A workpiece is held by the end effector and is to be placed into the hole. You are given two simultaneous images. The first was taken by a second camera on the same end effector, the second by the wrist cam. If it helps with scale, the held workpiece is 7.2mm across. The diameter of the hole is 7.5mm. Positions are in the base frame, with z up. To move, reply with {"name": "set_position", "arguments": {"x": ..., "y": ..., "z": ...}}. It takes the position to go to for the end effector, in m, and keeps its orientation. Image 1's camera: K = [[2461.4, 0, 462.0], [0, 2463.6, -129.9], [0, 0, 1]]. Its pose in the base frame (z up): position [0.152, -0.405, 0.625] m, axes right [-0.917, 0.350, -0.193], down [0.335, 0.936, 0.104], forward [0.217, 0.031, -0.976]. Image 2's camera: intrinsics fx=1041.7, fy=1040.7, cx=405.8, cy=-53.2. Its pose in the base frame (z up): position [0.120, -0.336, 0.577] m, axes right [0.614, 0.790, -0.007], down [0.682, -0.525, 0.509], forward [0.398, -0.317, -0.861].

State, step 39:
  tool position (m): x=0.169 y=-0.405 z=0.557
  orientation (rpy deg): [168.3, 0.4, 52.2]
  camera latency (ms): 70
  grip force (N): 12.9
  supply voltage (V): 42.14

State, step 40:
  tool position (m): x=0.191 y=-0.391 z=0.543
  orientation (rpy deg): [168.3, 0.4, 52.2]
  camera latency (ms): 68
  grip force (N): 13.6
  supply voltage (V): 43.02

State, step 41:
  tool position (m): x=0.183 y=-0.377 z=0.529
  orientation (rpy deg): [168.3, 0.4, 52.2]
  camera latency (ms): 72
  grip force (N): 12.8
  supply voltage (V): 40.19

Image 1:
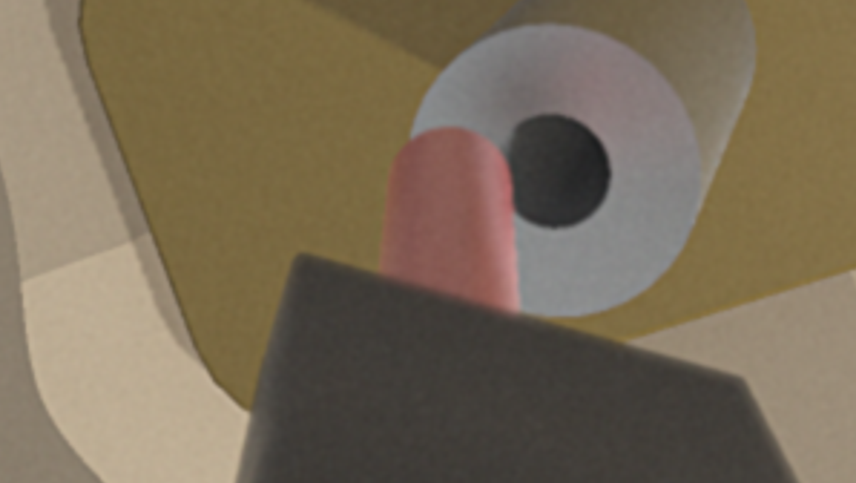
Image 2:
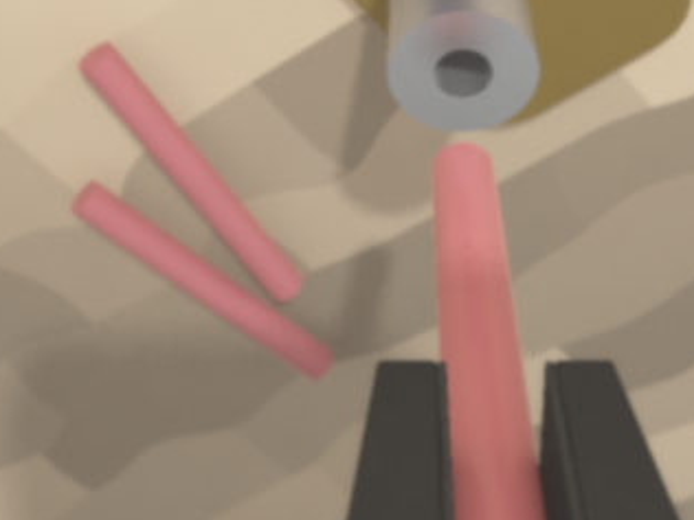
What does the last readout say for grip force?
12.8 N

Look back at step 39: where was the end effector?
x=0.169 y=-0.405 z=0.557

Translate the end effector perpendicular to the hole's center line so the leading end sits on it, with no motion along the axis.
{"name": "set_position", "arguments": {"x": 0.180, "y": -0.374, "z": 0.529}}
